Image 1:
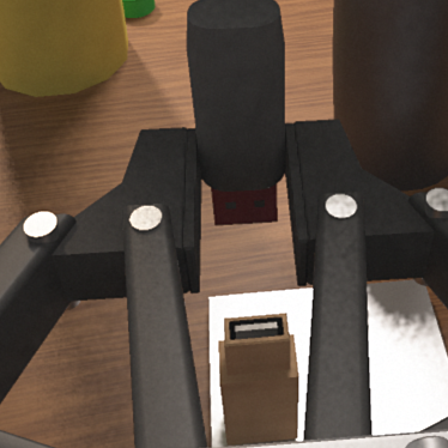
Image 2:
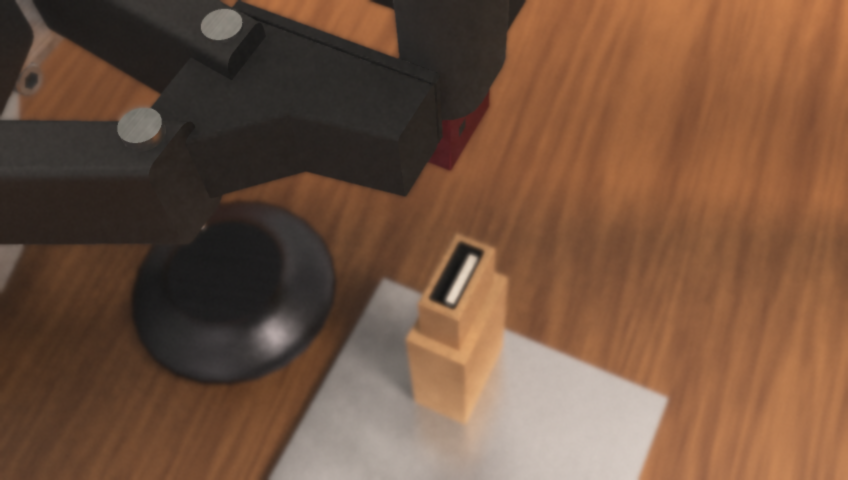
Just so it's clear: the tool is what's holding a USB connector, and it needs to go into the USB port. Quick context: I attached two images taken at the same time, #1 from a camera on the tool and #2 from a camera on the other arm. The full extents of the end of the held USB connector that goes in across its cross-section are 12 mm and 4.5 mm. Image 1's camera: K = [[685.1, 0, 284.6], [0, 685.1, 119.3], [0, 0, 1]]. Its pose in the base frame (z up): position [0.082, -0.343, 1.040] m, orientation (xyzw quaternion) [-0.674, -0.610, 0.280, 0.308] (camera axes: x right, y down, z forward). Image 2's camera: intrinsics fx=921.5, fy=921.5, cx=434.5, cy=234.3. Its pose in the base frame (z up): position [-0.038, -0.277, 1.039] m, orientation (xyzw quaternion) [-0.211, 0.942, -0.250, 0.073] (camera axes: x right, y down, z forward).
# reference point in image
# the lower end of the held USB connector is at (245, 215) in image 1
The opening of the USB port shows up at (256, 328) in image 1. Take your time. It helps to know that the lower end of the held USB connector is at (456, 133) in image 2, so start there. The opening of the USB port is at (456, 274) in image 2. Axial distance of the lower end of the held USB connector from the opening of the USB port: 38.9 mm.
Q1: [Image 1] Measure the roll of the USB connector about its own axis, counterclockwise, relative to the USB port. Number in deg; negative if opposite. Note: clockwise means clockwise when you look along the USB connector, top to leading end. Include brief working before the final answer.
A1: Across its leading end, its midline runs from (214, 217) to (277, 214)
Matched to the USB port, that would run from (214, 218) to (277, 213)
So it's rolled about 1° clockwise
Final answer: -1
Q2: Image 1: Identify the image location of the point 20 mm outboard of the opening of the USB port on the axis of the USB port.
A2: (253, 275)
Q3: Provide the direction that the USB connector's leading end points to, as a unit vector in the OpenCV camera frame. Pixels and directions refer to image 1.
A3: [0.00, 0.76, 0.65]
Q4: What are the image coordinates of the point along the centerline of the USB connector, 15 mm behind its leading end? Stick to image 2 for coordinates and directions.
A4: (454, 57)
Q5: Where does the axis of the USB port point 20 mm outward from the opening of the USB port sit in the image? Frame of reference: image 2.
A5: (455, 212)
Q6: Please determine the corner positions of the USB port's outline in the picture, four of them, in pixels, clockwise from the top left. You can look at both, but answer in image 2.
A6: (459, 240), (485, 250), (454, 310), (427, 299)
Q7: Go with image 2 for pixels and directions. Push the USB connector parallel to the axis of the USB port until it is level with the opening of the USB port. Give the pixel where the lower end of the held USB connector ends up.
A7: (458, 270)
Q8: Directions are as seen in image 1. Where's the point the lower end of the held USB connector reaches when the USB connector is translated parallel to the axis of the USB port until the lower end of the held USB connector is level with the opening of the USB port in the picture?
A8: (252, 328)
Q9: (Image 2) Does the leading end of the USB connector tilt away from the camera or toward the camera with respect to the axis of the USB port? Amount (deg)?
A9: 0 degrees
